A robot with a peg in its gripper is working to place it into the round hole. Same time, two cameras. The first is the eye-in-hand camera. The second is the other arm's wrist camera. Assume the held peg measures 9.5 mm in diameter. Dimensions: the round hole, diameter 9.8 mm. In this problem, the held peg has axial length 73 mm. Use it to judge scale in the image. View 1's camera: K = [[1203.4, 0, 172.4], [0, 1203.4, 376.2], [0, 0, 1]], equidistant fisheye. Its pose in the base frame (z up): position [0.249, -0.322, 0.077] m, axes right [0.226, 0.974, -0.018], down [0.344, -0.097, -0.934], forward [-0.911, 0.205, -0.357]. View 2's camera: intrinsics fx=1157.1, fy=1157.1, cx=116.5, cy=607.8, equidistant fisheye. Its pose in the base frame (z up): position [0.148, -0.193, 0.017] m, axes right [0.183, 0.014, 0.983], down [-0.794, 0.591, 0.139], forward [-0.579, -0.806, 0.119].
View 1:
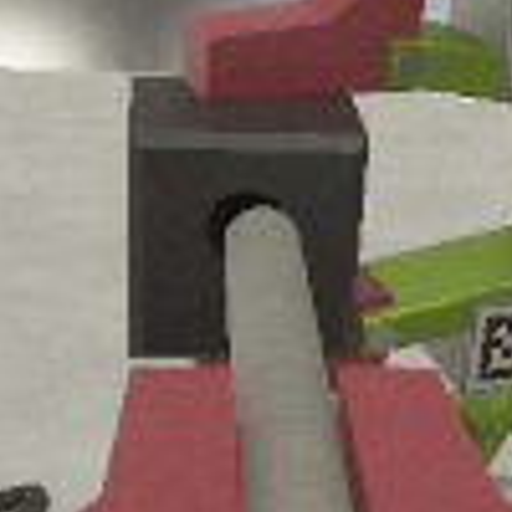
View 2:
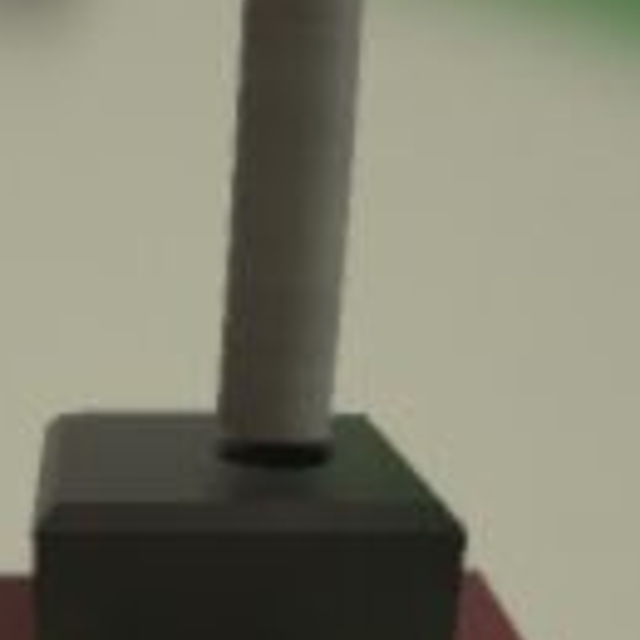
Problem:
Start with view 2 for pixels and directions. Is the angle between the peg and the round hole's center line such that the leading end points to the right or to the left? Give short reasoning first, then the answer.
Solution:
Leading end at (272, 427)
30 mm back along its center line: (299, 64)
If it were straight, that would be at (282, 62)
The difference has a component of 17.3 px to the right
At about 12.75 px/mm, that's 17.3 / 12.75 = 1.4 mm
Its back end leans asin(1.4 / 30) = 3° that way, so its leading end points to the left
Final answer: left
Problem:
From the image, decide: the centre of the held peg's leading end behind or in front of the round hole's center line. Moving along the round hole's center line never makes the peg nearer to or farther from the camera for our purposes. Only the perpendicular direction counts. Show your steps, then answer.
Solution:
View 2: leading end at (272, 427), round hole at (273, 450)
View 1: leading end at (261, 242), round hole at (246, 230)
Let g be the gap along the axis, d the offset away from view 2's camera, and s the offset to the right in view 2
s ≈ -0.2 mm
In view 2 it looks 1.9 mm out along the axis: 0.96 g + 0.27 d = 1.9
In view 1 it looks 1.7 mm across the axis (right is positive): -0.94 d + 0.34 s = 1.7
Solving: g = 2.5 mm, d = -1.9 mm
Final answer: in front
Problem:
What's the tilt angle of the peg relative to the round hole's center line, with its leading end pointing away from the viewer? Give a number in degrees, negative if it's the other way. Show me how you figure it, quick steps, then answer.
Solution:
If it were straight, the peg would be seen about 75° from end-on
It's seen about 78° from end-on
Its back end leans 78 - 75 = 3° away from the viewer, so its leading end points toward the viewer
Final answer: -3
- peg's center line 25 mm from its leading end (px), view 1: (272, 328)
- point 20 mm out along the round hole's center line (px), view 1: (257, 302)
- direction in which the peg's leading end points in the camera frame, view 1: [0.02, -0.47, 0.88]
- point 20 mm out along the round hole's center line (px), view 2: (281, 215)
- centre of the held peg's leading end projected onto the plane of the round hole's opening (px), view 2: (271, 456)
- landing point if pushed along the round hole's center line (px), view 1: (260, 234)
